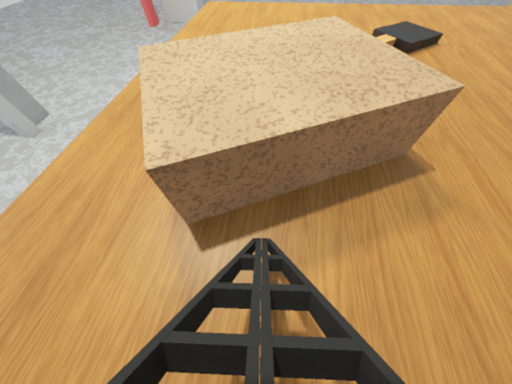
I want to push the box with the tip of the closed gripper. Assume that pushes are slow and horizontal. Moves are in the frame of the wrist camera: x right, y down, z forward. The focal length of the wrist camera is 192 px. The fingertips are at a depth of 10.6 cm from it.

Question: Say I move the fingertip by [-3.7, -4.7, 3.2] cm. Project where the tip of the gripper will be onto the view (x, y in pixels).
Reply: [208, 164]

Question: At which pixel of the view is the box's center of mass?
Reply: [274, 101]

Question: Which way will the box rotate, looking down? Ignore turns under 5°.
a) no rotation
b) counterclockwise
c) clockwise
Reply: c

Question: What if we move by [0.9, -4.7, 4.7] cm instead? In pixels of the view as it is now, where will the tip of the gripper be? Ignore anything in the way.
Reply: [271, 168]
